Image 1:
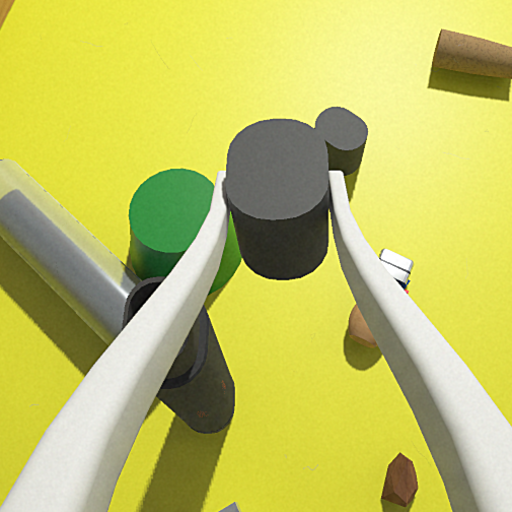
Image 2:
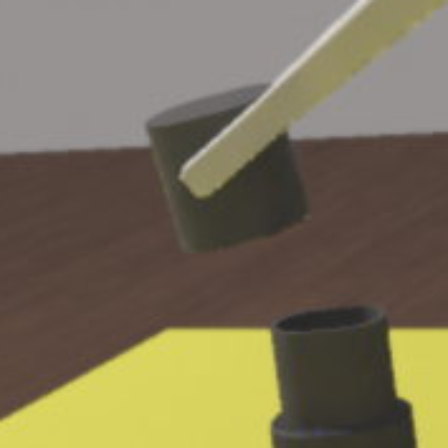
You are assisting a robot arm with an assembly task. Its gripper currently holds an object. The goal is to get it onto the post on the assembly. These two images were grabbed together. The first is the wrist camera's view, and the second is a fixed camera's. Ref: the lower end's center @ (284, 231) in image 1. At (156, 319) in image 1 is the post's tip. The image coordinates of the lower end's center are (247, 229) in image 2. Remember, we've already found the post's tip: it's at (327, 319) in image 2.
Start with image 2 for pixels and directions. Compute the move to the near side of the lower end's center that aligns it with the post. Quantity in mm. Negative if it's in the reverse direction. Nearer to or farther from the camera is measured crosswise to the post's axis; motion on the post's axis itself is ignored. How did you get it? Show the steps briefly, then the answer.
Image 2: lower end at (247, 229), post at (327, 319)
Image 1: lower end at (284, 231), post at (156, 319)
Let g be the gap along the axis, d the offset away from image 2's camera, and s the offset to the right in image 2
s ≈ -12.4 mm
In image 2 it looks 18.8 mm out along the axis: 0.97 g + 0.24 d = 18.8
In image 1 it looks 34.4 mm across the axis (right is positive): 0.89 d - 0.46 s = 34.4
Solving: g = 11.4 mm, d = 32.2 mm
Answer: 32.2
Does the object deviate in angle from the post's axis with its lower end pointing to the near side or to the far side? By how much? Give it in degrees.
2° to the far side
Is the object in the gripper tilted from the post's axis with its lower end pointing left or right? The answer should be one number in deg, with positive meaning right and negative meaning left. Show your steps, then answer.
Lower end at (247, 229)
20 mm back along its center line: (217, 130)
If it were straight, that would be at (233, 126)
The difference has a component of 16.2 px left
At about 5.29 px/mm, that's 16.2 / 5.29 = 3.1 mm
Its back end leans asin(3.1 / 20) = 9° that way, so its lower end points right
Answer: 9
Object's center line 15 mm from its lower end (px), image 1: (280, 194)
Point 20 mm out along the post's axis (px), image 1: (139, 293)
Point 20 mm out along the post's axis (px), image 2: (313, 207)
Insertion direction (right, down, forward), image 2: [0.13, 0.99, 0.11]
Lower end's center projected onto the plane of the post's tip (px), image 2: (255, 287)
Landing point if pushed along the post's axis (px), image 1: (283, 249)
